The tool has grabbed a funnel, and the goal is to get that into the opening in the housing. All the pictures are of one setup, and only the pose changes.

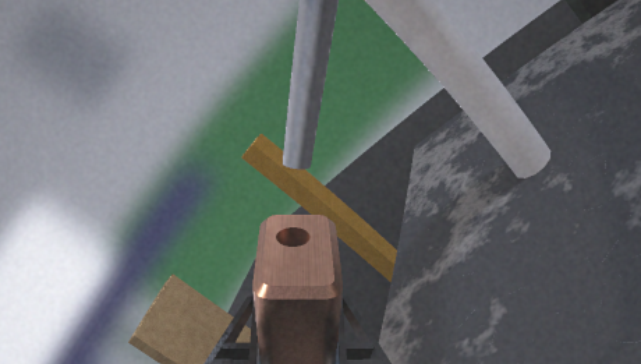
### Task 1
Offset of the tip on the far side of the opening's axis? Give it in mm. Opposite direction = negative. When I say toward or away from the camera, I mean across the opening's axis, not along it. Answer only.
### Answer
-4

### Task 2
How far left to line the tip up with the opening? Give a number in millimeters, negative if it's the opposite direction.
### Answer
1

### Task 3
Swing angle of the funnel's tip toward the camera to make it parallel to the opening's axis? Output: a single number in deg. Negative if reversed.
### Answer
-7.0

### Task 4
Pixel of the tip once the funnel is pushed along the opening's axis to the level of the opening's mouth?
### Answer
(296, 246)

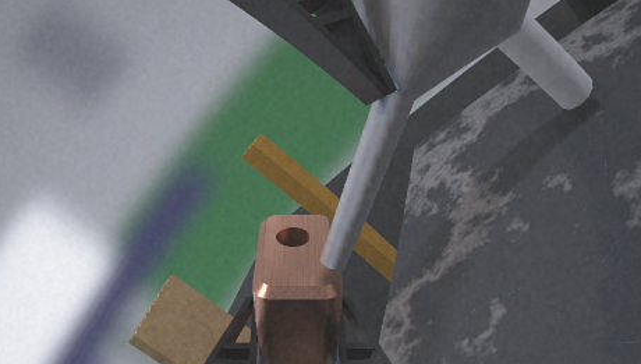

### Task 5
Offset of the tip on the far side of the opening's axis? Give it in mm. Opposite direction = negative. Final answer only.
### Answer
-13

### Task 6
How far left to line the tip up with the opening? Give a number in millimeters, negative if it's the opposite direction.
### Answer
10

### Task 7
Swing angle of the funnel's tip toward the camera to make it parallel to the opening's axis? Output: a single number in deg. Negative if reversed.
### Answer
-10.7

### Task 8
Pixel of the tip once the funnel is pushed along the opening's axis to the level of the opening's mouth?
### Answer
(332, 270)

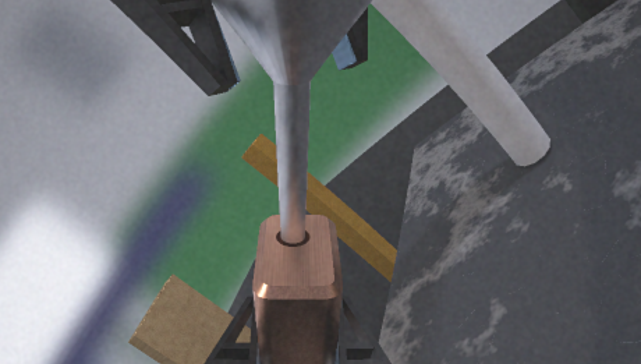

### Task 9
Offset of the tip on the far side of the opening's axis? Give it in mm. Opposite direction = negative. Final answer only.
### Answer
0

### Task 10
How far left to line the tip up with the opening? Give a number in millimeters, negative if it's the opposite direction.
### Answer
0

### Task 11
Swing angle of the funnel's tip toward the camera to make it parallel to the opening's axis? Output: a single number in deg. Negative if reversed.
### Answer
0.0

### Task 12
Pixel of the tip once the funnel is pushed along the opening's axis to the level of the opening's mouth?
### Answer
(293, 236)

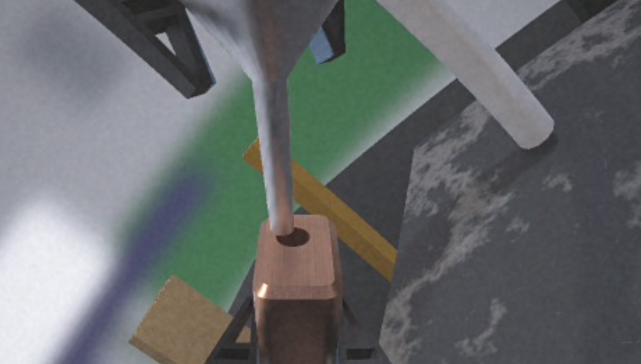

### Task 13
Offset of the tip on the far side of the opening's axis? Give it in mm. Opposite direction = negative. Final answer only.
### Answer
3

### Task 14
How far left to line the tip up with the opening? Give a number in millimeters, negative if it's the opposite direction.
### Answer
-3

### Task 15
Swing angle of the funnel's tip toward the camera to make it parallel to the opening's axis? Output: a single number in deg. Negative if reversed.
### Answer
1.2

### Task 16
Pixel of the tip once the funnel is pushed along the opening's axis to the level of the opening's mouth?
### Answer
(282, 229)

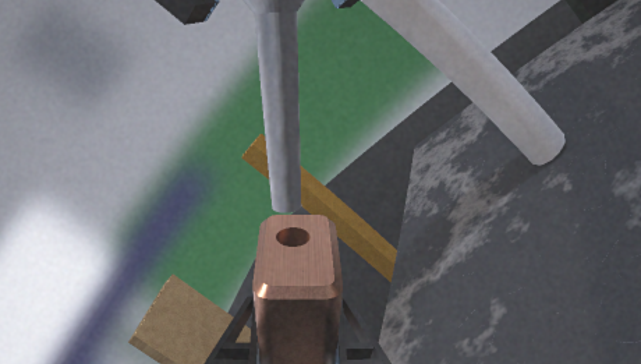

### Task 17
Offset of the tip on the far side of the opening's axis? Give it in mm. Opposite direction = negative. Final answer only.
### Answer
-11

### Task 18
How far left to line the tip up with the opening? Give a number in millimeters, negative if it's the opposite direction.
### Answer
-1

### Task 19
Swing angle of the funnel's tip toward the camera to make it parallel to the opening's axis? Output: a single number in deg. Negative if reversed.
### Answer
-6.4

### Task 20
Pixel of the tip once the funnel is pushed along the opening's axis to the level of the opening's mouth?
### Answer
(287, 263)

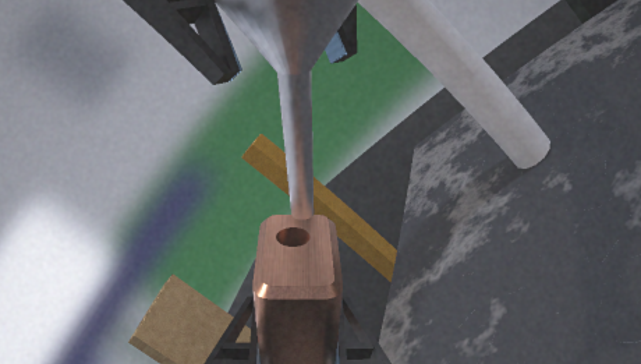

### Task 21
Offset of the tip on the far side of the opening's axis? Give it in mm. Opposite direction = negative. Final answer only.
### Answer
11

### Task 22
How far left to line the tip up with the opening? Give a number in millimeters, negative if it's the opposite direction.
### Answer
3

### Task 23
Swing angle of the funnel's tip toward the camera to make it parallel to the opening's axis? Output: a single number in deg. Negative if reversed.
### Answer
1.8

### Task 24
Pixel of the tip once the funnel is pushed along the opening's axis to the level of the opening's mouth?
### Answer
(302, 214)

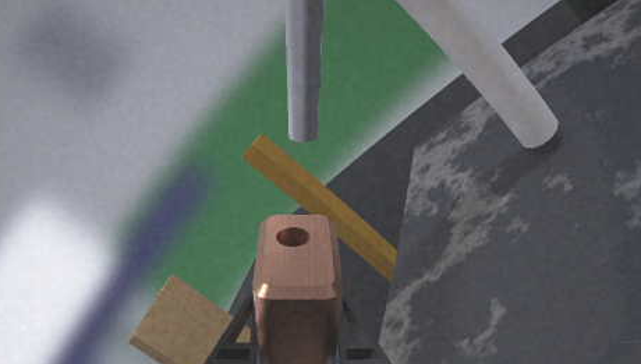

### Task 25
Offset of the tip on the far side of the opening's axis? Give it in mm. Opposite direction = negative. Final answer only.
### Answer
-3

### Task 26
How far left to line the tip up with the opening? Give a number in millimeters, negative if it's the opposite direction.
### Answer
2

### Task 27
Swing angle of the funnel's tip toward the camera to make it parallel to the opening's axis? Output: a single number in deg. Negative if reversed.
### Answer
0.0

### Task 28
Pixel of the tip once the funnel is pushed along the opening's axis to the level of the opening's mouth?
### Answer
(302, 243)

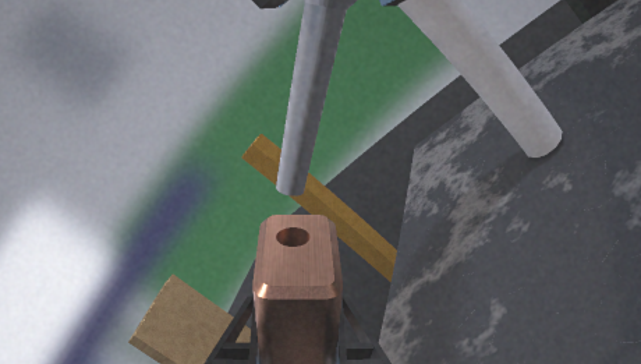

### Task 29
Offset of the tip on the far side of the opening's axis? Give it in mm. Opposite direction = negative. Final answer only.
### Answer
-6

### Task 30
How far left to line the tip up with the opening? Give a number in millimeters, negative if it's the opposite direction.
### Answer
-1

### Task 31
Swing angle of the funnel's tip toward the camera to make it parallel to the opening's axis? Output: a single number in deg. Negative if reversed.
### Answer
-0.7

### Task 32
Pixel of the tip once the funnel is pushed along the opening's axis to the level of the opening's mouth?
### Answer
(290, 251)
